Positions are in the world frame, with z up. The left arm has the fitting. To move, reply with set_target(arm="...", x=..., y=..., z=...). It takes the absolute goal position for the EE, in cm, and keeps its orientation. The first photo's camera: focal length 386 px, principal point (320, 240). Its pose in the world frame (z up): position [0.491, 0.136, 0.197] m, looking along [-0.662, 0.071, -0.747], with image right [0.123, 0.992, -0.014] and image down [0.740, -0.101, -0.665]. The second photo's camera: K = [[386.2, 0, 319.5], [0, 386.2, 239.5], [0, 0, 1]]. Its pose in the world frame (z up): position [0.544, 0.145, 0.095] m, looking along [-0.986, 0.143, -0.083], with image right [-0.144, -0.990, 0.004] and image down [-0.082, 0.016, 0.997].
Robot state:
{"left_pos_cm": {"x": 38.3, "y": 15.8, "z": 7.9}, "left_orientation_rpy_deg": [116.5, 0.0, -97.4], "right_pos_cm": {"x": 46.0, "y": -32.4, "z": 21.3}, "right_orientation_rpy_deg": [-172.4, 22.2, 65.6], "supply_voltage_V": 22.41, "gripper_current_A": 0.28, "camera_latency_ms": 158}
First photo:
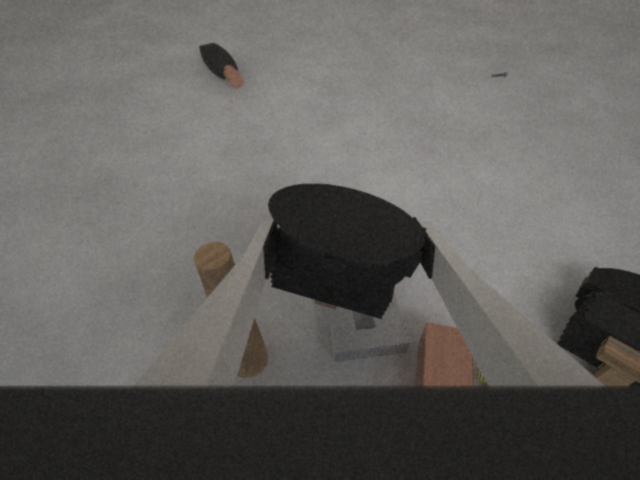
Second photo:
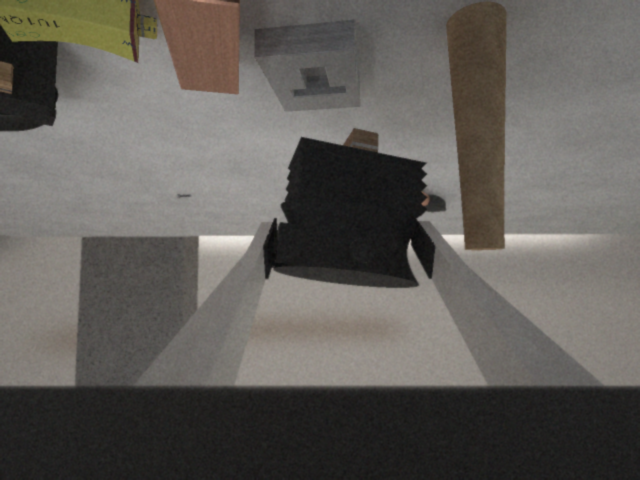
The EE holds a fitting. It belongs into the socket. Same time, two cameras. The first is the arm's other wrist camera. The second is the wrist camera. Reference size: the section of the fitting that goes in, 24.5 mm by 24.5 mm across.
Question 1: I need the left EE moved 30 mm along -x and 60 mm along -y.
set_target(arm="left", x=35.3, y=9.8, z=7.9)

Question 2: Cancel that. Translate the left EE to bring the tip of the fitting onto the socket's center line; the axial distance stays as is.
set_target(arm="left", x=38.1, y=17.5, z=7.9)
